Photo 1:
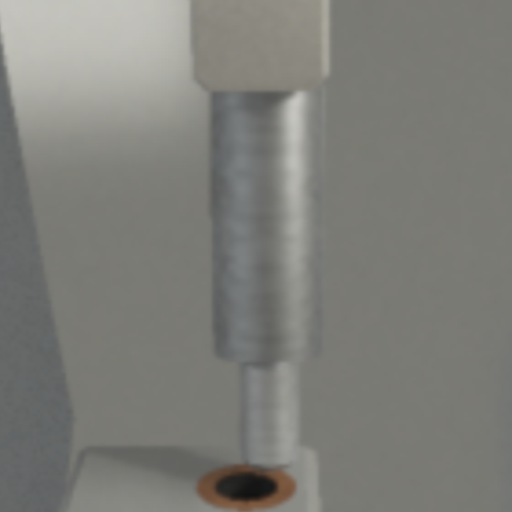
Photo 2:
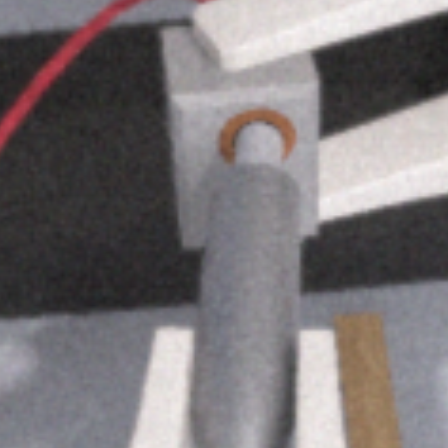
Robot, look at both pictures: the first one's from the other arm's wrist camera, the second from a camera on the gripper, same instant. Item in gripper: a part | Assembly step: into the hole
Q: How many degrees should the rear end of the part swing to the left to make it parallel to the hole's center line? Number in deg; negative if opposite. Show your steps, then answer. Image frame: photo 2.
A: Tip at [259, 137]
30 mm back along its center line: [248, 319]
If it were straight, that would be at [299, 316]
The difference has a component of 50.3 px to the left
At about 9.86 px/mm, that's 50.3 / 9.86 = 5.1 mm
Its rear end leans asin(5.1 / 30) = 10° that way, so its tip points to the right
Final answer: -10
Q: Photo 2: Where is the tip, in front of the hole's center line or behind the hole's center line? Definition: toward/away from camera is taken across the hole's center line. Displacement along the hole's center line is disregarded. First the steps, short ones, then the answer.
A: Photo 2: tip at [259, 137], hole at [257, 140]
Photo 1: tip at [269, 465], hole at [246, 487]
Let g be the gap along the axis, d the offset away from photo 2's camera, and s the offset to the right in photo 2
s ≈ 0.4 mm
In photo 2 it looks -0.3 mm out along the axis: 0.62 g + 0.78 d = -0.3
In photo 1 it looks 2.0 mm out along the axis: 0.88 g - 0.05 d - 0.46 s = 2.0
Solving: g = 2.4 mm, d = -2.3 mm
Final answer: In front
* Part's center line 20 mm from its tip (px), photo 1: [267, 256]
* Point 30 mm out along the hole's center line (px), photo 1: [241, 181]
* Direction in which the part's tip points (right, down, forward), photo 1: [0.01, 0.99, 0.13]
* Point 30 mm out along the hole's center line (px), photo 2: [295, 315]
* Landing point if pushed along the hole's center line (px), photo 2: [256, 125]
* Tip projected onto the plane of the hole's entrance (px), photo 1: [269, 487]
